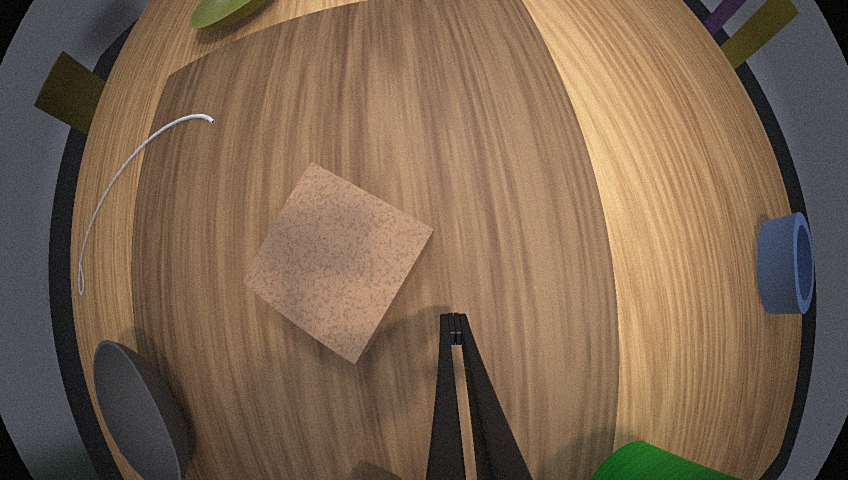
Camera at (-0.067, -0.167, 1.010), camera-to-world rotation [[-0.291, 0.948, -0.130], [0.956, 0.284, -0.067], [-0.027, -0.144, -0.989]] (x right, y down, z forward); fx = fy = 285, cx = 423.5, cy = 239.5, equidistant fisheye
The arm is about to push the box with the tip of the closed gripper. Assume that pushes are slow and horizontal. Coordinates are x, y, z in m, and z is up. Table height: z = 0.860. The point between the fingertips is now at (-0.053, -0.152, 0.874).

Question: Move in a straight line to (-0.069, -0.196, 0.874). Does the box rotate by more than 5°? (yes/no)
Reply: yes

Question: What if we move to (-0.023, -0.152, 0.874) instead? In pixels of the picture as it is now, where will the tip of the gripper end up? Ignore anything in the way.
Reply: (434, 374)

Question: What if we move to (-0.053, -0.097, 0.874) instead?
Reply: (555, 344)

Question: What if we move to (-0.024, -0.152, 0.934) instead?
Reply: (436, 436)
